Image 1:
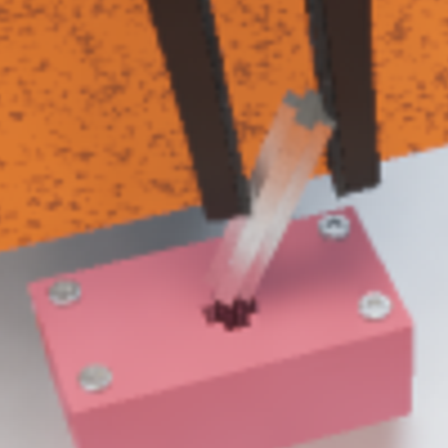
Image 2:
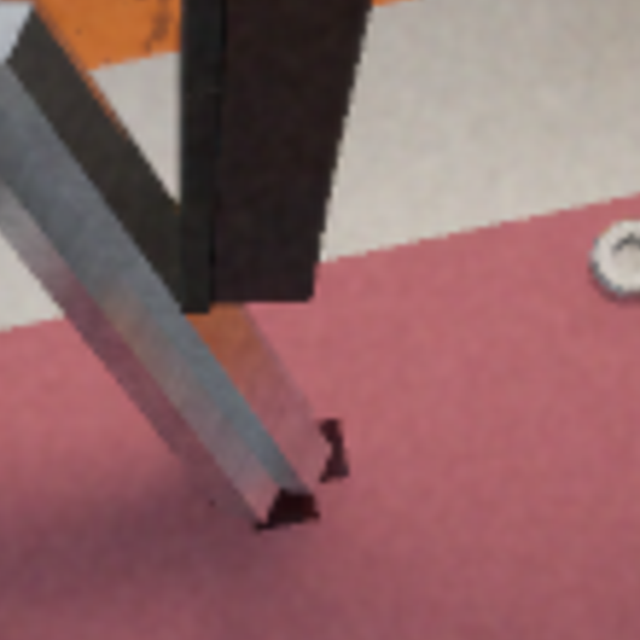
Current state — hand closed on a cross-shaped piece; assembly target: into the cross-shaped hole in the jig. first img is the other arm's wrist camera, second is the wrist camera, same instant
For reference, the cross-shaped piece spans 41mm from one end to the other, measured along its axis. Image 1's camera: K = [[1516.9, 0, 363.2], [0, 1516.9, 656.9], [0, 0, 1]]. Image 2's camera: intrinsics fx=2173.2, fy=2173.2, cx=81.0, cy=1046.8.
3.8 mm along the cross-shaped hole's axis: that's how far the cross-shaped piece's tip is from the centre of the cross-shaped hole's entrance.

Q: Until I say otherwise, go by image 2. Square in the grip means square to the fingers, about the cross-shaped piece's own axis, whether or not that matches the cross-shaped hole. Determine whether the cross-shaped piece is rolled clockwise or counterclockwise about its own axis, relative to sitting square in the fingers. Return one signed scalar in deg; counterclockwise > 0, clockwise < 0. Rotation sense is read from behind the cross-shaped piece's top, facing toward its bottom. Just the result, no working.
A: -28

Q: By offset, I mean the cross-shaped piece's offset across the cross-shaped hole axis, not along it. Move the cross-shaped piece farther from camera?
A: Yes

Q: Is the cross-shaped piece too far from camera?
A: No

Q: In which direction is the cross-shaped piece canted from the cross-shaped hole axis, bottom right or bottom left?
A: right

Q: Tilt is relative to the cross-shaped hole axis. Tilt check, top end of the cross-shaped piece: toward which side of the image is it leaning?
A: Left

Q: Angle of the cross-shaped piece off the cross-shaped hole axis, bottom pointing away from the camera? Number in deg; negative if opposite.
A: -10

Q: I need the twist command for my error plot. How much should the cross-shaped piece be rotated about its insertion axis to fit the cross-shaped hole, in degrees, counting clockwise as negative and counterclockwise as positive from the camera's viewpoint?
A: 34°

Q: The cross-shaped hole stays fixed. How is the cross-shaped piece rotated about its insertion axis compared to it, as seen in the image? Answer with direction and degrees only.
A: clockwise 34 degrees
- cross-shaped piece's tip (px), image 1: (229, 285)
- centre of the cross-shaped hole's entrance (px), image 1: (230, 309)
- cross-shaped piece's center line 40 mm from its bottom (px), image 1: (307, 115)
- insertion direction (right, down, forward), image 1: [0.00, 0.54, 0.84]
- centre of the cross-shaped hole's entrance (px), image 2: (274, 461)
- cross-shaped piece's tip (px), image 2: (268, 462)
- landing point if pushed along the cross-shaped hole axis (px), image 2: (270, 488)
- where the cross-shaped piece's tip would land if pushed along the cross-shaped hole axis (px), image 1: (230, 301)
